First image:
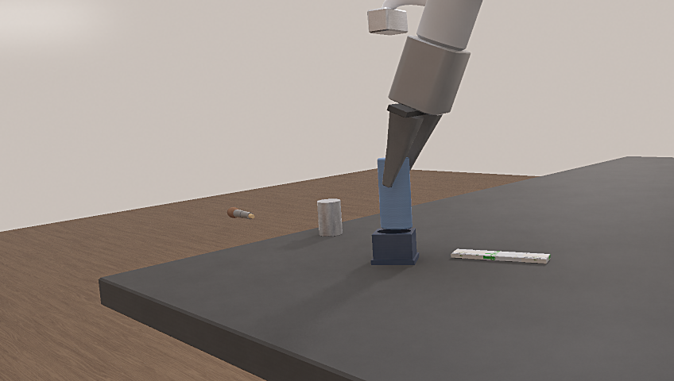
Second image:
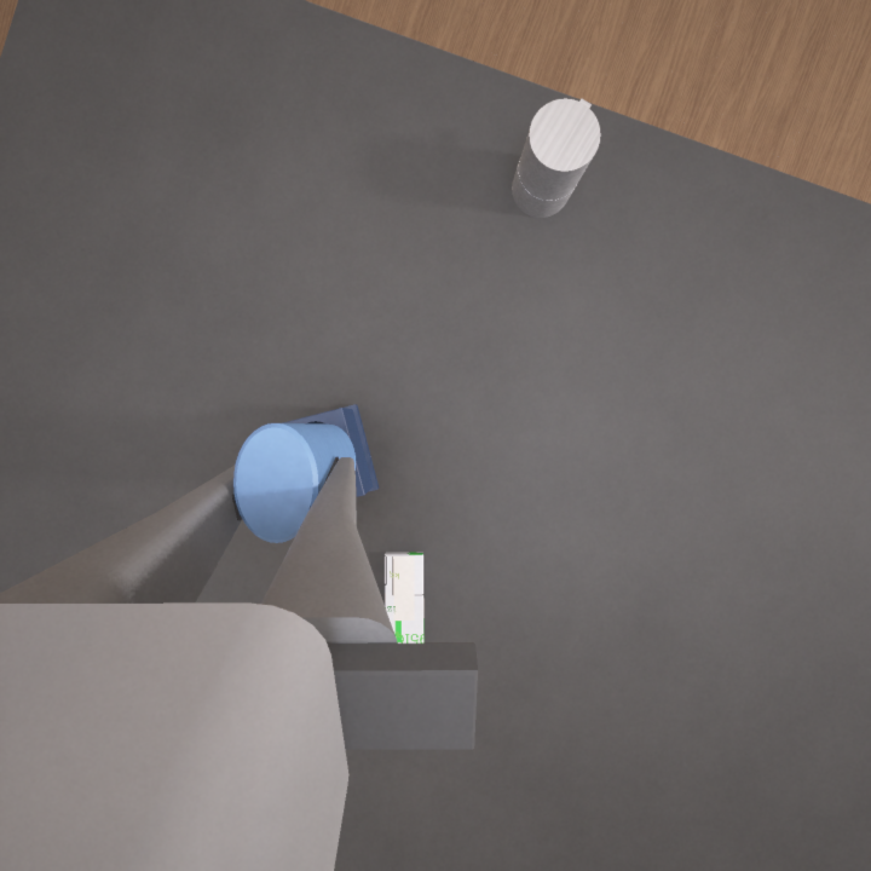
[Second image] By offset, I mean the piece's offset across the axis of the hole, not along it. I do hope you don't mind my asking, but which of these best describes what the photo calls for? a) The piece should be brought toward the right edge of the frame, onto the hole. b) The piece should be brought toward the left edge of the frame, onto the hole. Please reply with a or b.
b

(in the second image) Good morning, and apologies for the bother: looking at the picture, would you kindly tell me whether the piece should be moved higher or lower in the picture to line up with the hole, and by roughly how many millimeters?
Higher, by 1.0 mm

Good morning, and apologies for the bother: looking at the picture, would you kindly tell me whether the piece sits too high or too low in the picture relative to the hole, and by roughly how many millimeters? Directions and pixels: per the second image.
Too low, by 1.0 mm

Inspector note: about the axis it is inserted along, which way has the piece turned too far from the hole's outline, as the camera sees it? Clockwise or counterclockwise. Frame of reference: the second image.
clockwise

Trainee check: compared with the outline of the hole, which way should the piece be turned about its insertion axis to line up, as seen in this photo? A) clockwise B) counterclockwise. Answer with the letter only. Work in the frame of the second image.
B

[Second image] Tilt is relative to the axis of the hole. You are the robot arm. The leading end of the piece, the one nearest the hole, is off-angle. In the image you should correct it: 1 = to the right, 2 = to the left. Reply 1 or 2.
1

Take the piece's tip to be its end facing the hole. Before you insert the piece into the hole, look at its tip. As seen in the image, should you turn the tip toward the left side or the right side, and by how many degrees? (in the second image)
The right side, 2 degrees
